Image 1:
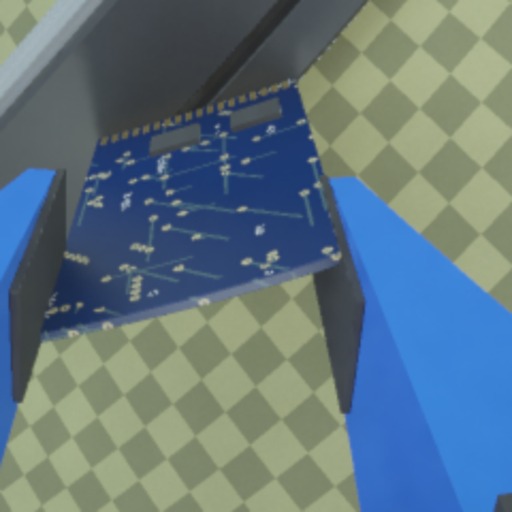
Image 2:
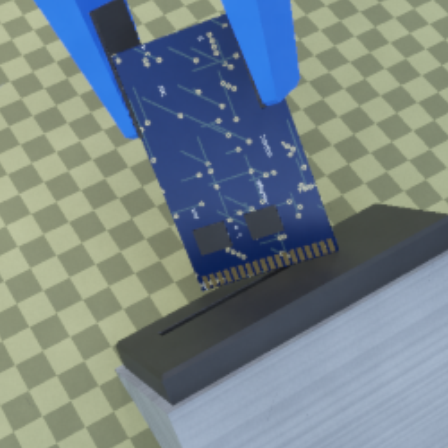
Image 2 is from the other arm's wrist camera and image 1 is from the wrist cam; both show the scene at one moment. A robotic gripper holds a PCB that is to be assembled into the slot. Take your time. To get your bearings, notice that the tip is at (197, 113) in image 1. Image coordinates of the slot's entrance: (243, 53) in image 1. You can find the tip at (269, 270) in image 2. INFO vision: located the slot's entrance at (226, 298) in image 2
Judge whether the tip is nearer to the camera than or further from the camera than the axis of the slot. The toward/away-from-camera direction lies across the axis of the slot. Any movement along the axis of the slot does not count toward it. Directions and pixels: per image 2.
Further

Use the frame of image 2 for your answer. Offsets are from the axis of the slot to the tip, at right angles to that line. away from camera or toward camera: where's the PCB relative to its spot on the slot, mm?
away from camera, 5.4 mm

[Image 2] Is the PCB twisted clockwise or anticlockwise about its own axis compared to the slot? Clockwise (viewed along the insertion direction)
Clockwise

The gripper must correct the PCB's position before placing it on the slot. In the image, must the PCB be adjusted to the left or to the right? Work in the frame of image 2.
To the left

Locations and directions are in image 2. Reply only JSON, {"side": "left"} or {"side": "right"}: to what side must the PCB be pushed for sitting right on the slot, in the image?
{"side": "left"}

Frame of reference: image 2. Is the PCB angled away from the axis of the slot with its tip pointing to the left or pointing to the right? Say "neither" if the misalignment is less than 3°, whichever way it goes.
neither

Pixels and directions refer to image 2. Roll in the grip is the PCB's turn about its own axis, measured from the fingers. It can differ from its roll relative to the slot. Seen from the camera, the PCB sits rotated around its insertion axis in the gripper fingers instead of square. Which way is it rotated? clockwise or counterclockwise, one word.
counterclockwise

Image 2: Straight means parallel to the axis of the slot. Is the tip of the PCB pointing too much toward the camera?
No
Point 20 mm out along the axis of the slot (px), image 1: (254, 92)
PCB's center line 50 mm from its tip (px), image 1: (193, 240)
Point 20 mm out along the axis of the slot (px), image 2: (197, 228)
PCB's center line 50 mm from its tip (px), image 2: (202, 92)
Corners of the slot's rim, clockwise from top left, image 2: (158, 332), (286, 263), (292, 265), (163, 335)
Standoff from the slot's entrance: 0.8 mm
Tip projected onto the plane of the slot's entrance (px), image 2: (270, 273)
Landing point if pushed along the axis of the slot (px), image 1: (197, 112)

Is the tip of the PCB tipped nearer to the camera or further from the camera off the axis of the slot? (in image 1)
Further
